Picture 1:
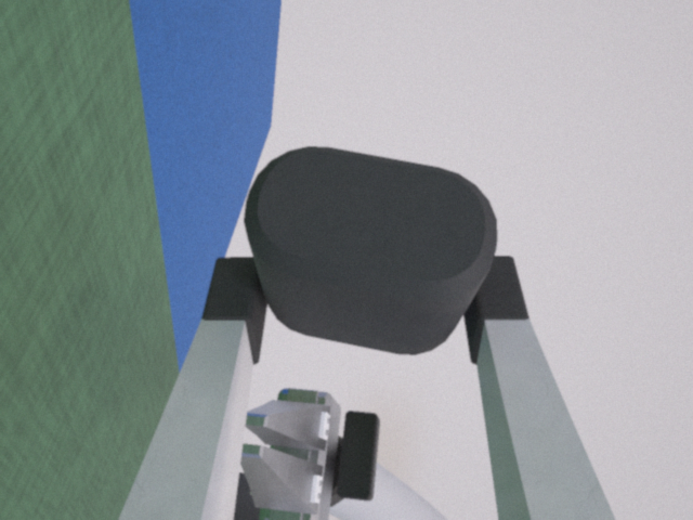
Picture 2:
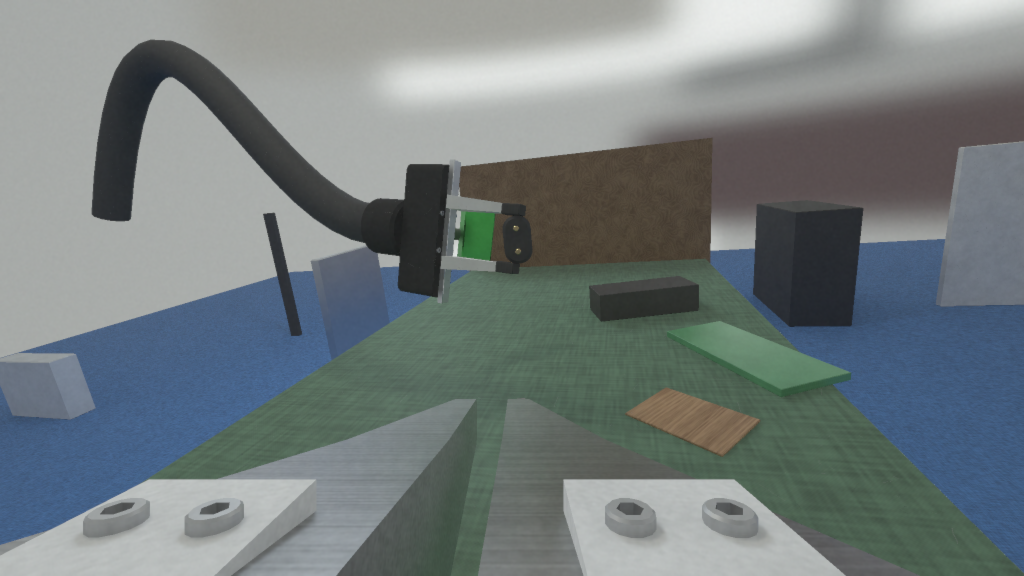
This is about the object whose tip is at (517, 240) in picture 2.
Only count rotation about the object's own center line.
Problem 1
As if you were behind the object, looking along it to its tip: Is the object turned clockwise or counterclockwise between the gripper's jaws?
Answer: Clockwise

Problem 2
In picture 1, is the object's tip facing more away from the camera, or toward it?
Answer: Away
